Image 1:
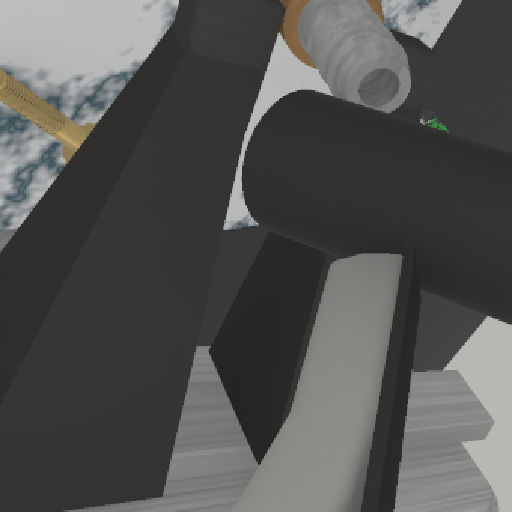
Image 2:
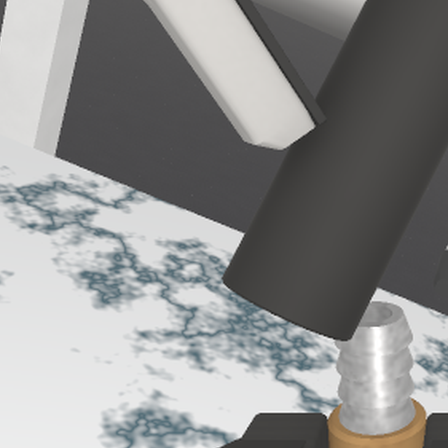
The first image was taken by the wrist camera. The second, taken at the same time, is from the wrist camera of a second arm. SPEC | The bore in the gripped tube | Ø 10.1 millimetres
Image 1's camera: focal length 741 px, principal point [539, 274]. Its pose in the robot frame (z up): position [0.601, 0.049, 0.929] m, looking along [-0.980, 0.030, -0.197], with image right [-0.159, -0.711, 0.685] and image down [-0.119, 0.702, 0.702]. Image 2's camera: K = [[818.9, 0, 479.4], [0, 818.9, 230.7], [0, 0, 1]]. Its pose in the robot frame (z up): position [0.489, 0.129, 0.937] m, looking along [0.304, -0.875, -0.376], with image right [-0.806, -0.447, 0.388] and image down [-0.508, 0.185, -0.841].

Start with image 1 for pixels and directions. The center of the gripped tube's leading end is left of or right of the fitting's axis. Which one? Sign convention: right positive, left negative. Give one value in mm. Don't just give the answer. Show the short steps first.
Leading end at [294, 161], fitting at [379, 87]
Gap along the axis ≈ 4.4 mm
Pushed straight on, it lands at [282, 138]
Its miss has a component of 109.5 px left
Scale that way ≈ 9.12 px/mm
Offset = 109.5 / 9.12 = 12.0 mm
Answer: -12.0
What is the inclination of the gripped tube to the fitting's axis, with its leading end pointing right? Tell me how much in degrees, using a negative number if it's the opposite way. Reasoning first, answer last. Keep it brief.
Leading end at [294, 161]
20 mm back along its center line: [457, 218]
If it were straight, that would be at [362, 290]
The difference has a component of 118.2 px right
At about 10.66 px/mm, that's 118.2 / 10.66 = 11.1 mm
Its tail end leans asin(11.1 / 20) = 34° that way, so its leading end points left
Answer: -34
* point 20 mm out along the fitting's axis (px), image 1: [456, 197]
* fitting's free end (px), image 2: [372, 313]
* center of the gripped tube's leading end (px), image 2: [286, 310]
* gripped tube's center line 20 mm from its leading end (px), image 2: [368, 150]
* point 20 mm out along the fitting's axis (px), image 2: [365, 154]
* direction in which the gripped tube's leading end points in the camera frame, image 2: [-0.45, 0.89, -0.06]
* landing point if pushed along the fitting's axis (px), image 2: [289, 346]
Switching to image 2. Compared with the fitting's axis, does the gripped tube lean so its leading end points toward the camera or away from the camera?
toward
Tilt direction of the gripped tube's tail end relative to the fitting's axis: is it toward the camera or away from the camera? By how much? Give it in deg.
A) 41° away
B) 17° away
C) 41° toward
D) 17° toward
B
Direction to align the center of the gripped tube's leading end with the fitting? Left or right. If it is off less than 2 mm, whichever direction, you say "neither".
right
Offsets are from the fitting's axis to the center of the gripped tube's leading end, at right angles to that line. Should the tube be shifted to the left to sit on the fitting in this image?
No
